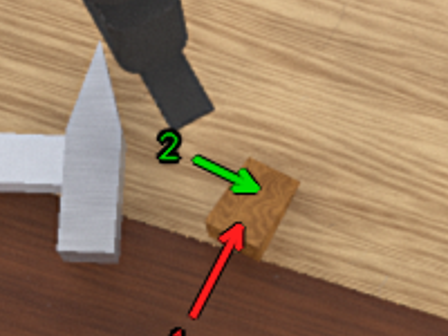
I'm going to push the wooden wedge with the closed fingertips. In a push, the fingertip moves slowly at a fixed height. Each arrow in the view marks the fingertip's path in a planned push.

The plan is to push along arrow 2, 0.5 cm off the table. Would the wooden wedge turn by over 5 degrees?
Yes
